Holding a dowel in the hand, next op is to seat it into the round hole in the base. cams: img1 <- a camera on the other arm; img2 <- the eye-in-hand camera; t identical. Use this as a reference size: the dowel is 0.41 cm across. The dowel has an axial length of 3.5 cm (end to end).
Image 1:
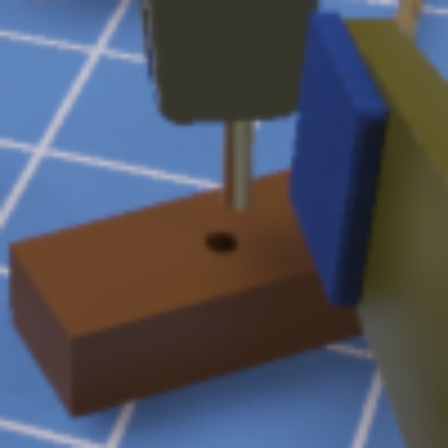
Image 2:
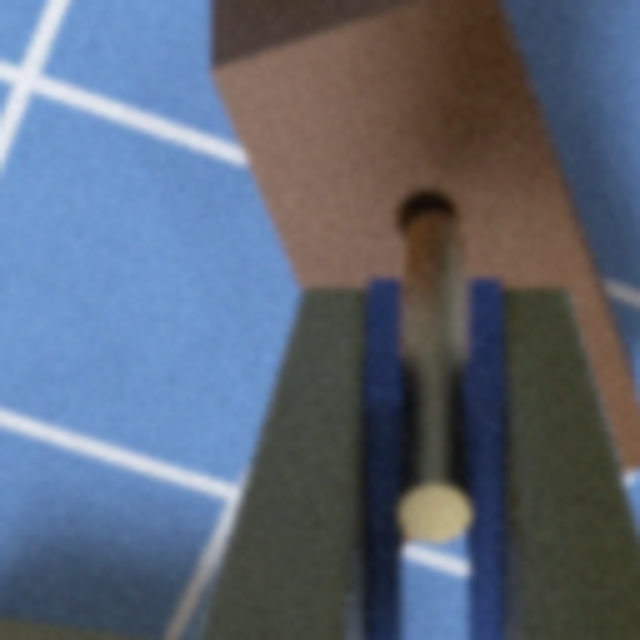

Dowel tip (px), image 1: (237, 201)
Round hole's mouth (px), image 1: (221, 241)
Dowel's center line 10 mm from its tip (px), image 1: (238, 137)
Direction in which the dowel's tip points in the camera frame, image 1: [0.08, 0.90, 0.44]
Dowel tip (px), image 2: (435, 238)
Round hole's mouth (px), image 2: (428, 218)
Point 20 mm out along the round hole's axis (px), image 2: (446, 354)
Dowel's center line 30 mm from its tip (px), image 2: (435, 467)
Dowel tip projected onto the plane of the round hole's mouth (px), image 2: (428, 195)
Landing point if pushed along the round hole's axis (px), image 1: (235, 240)
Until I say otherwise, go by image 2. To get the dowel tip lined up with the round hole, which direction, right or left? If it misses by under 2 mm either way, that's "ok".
ok
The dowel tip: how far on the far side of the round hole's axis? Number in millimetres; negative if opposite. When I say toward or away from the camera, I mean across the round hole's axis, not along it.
-2
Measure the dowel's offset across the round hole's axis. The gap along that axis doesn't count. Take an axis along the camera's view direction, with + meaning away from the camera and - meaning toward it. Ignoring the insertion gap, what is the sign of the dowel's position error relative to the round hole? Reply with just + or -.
-
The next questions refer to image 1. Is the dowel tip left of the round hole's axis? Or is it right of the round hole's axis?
Right
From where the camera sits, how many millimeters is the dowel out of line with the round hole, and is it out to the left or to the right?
2 mm, to the right
